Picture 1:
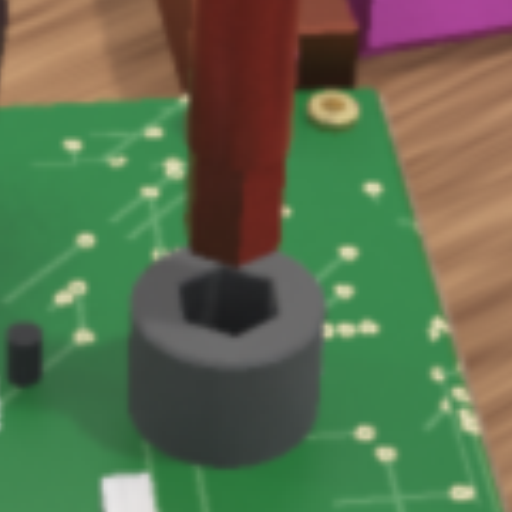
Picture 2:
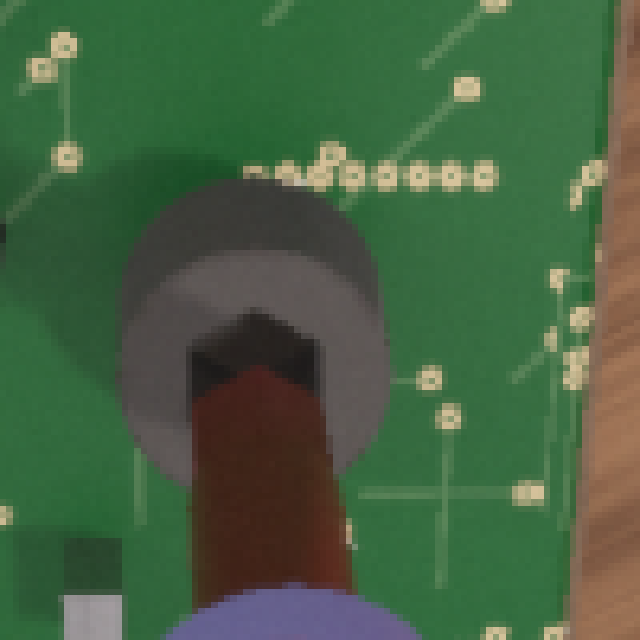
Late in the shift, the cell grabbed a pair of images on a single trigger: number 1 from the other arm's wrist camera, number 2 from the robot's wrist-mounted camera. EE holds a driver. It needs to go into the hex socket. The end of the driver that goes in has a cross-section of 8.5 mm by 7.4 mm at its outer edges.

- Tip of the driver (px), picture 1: (231, 241)
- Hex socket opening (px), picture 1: (228, 299)
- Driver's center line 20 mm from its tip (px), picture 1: (244, 34)
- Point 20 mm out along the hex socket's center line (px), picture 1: (238, 103)
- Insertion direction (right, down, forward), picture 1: [-0.07, 0.86, 0.50]
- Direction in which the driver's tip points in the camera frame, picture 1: [-0.08, 0.88, 0.47]
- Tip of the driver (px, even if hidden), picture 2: (257, 431)
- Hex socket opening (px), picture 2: (254, 383)
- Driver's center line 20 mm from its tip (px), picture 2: (273, 591)
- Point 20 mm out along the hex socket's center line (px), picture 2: (264, 545)
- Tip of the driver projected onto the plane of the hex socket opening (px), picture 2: (254, 385)
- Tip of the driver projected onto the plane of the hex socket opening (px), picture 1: (228, 300)

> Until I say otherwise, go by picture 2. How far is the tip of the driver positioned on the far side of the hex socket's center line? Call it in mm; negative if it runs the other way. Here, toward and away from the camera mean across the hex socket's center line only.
+0.1

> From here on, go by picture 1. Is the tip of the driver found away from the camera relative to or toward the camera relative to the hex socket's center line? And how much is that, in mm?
Toward, 0.1 mm
